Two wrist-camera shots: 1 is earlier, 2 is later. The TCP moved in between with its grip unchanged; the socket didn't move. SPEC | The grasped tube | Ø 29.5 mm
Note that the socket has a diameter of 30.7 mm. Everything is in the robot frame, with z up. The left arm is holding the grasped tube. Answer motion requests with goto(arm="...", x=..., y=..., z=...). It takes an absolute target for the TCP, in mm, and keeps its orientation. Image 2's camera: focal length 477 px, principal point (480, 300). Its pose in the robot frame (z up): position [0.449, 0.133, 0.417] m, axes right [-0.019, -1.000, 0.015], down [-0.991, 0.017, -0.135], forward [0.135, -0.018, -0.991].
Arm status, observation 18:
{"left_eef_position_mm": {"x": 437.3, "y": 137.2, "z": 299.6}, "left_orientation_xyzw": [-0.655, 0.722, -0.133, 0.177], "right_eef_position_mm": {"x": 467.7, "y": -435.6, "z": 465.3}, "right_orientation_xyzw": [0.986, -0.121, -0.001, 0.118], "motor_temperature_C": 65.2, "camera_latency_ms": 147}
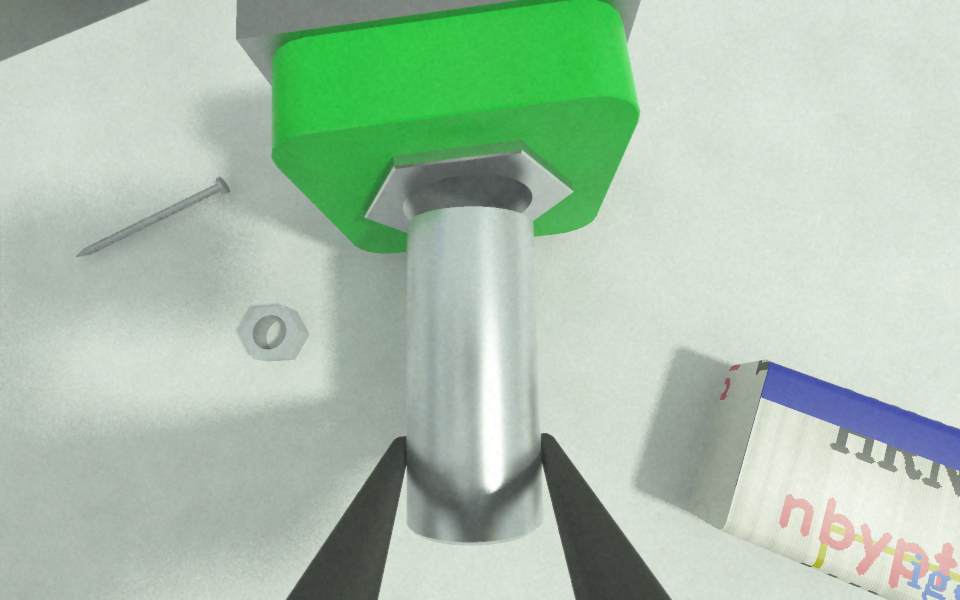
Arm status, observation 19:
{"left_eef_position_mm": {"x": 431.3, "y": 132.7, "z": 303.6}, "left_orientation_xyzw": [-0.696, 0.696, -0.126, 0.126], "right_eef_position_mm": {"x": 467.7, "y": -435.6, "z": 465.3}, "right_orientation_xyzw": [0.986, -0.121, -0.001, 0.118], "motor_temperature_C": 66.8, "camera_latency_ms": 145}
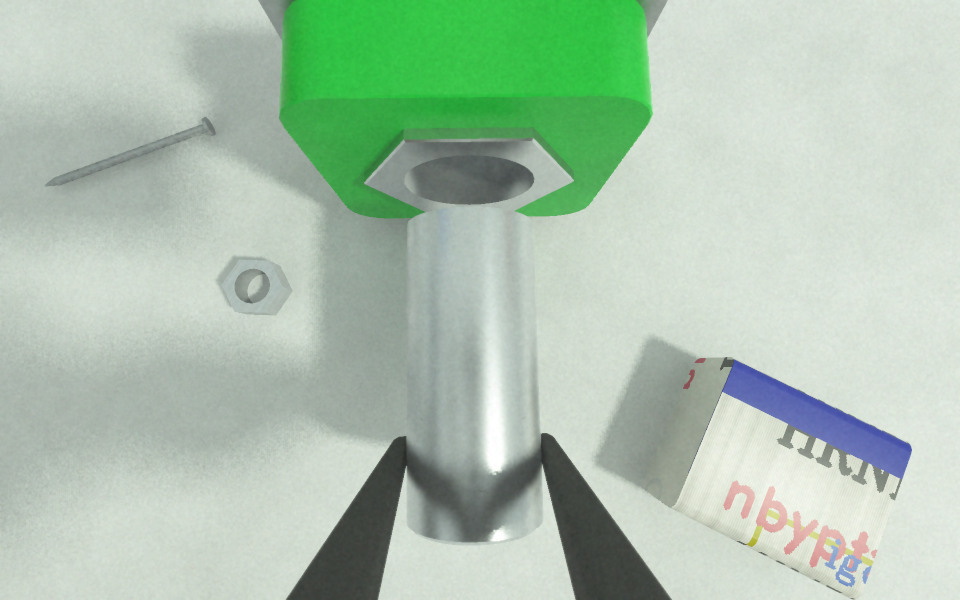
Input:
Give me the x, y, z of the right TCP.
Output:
{"x": 467.7, "y": -435.6, "z": 465.3}
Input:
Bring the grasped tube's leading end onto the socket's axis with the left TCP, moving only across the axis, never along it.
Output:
goto(arm="left", x=431.3, y=132.7, z=303.6)
